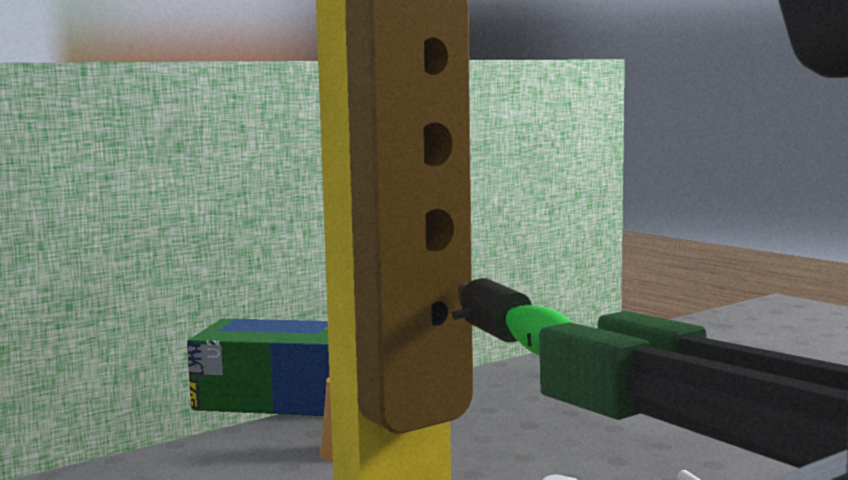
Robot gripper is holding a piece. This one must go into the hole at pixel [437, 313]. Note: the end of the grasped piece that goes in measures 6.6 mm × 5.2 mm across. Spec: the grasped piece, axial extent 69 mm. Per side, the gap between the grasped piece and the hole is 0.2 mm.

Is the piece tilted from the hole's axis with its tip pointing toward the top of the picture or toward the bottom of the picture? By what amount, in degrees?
up, 5°
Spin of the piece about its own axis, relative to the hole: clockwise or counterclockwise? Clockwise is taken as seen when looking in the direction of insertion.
counterclockwise
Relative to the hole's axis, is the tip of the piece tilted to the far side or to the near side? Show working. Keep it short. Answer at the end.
Tip at (464, 294)
30 mm back along its center line: (518, 319)
If it were straight, that would be at (534, 314)
The difference has a component of 12.4 px to the near side
At about 2.94 px/mm, that's 12.4 / 2.94 = 4.2 mm
Its tail end leans asin(4.2 / 30) = 8° that way, so its tip points to the far side
Answer: far side
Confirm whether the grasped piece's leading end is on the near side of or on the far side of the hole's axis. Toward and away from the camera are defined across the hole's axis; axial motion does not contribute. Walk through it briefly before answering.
Tip at (464, 294), hole at (437, 313)
Gap along the axis ≈ 1.7 mm
Pushed straight in, it lands at (460, 293)
Its miss has a component of 16.3 px to the far side
Scale that way ≈ 2.83 px/mm
Offset = 16.3 / 2.83 = 5.8 mm
Answer: far side
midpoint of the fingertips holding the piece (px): (584, 351)
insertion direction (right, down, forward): [-0.56, -0.12, 0.82]
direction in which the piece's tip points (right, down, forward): [-0.42, -0.17, 0.89]
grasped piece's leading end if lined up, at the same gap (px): (441, 314)
